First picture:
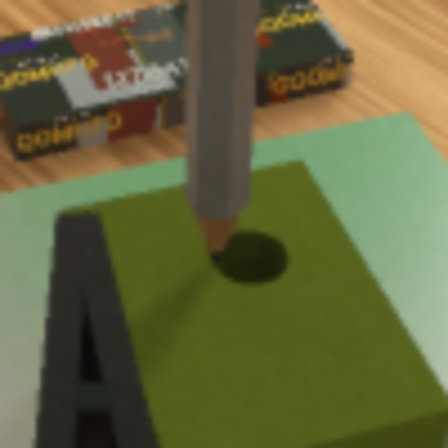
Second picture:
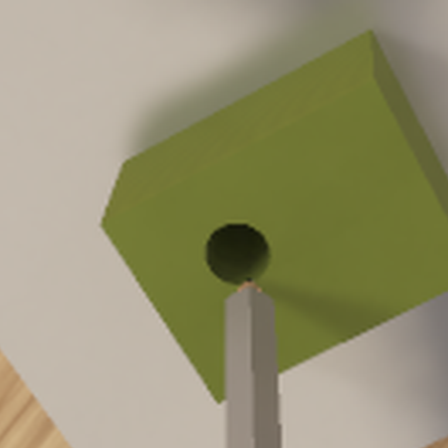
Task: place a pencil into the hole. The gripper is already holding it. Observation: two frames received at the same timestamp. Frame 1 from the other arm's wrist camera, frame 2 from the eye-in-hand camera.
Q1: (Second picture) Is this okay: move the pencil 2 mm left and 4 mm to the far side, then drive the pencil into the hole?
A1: Not yet. That move goes the wrong way. Tilt the pencil's back end 3° left, pivoting on its leading end. Move the pencil 2 mm left and 4 mm to the near side. Then guide it straight in.
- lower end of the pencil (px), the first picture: [215, 260]
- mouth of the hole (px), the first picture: [250, 257]
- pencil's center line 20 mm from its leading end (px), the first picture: [218, 149]
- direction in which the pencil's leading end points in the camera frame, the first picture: [-0.01, 0.75, 0.66]
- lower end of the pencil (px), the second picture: [249, 281]
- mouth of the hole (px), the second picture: [237, 254]
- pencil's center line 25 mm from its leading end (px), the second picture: [250, 349]
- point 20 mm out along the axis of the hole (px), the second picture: [230, 305]
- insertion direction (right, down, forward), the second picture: [-0.04, -0.53, 0.85]
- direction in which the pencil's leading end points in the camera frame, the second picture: [-0.10, -0.54, 0.83]
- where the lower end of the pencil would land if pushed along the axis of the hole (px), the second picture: [249, 280]
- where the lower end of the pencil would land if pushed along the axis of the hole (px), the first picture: [215, 261]

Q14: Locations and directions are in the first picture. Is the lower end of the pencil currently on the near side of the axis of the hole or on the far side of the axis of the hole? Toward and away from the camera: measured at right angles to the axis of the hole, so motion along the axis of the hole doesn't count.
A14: near side

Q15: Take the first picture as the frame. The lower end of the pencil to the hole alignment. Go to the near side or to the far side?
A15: far side
